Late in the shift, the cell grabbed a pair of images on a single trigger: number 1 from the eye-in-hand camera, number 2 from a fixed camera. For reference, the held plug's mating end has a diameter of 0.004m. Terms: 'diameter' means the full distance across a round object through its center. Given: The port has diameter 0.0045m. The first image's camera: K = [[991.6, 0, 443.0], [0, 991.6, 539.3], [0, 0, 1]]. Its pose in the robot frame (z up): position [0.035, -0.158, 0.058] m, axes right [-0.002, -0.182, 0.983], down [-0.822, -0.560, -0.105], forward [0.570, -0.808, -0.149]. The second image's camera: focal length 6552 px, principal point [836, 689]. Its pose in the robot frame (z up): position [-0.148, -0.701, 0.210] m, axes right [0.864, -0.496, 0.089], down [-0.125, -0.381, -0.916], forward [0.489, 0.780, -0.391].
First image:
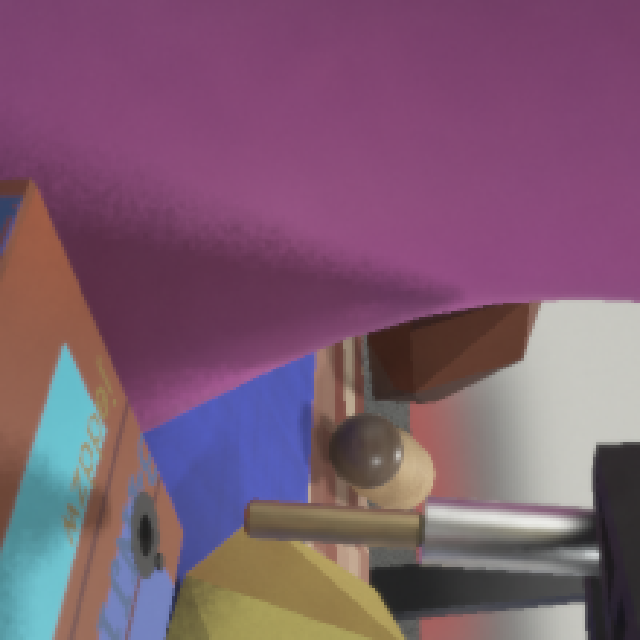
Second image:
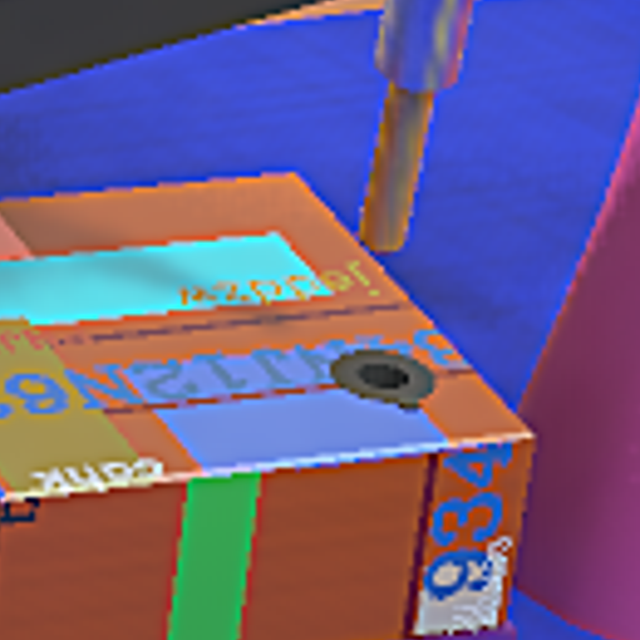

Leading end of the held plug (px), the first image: [245, 518]
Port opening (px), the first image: [145, 535]
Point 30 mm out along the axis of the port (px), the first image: [432, 529]
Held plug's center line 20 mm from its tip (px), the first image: [442, 531]
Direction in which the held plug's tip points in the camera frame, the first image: [-1.00, -0.07, -0.07]
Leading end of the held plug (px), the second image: [379, 244]
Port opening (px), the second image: [382, 376]
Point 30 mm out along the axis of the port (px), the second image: [429, 61]
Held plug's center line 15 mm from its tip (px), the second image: [409, 97]
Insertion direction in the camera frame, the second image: [-0.16, 0.85, 0.51]
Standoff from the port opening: 11.2 mm
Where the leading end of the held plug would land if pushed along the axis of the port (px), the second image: [363, 359]
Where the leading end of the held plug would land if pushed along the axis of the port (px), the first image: [136, 520]
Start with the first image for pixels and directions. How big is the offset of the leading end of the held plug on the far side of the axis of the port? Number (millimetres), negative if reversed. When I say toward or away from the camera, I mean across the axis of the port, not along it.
-2.8
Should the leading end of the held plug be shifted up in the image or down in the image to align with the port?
Down
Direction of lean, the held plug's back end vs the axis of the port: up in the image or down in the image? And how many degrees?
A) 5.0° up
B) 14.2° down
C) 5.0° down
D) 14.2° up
C
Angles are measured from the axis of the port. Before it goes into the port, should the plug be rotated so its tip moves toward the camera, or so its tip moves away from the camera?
It should be rotated so its tip moves away from the camera.
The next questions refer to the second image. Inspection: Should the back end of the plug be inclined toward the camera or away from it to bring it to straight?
The back end should be inclined 6.8° away from the camera.
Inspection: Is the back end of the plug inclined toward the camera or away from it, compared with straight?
The back end is inclined 6.8° toward the camera.
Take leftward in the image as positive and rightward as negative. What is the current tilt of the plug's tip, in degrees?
2.7°
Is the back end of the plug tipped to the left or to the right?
right
